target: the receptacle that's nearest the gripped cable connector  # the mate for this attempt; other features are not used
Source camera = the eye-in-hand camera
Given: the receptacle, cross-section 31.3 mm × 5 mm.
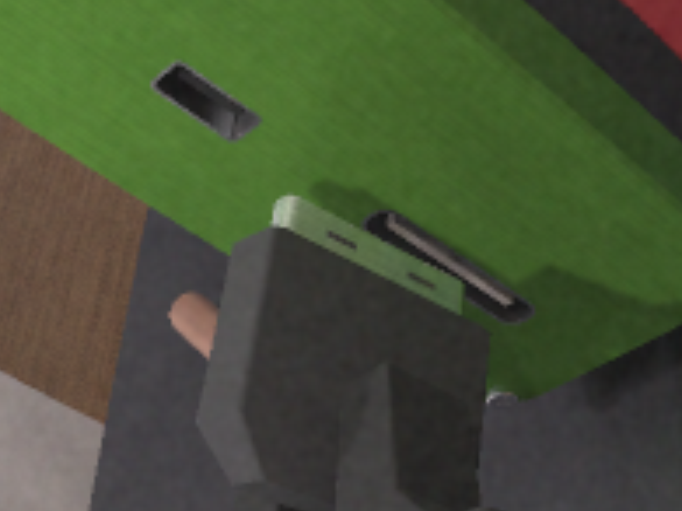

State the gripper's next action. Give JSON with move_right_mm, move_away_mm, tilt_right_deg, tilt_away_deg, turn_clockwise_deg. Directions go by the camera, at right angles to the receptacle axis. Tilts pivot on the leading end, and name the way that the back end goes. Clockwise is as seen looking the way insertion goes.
{"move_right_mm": 10.5, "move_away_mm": 10.3, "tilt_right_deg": 6, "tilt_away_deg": -12, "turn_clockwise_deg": 3}

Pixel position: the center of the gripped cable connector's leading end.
[374, 245]

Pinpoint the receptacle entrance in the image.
[452, 270]

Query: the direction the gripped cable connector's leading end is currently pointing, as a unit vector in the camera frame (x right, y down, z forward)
[0.14, -0.79, 0.59]

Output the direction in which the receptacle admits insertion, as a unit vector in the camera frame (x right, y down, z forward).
[0.05, -0.66, 0.75]

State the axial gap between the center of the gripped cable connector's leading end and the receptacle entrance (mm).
4.0

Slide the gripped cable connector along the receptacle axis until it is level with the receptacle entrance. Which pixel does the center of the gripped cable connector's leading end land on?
[374, 222]
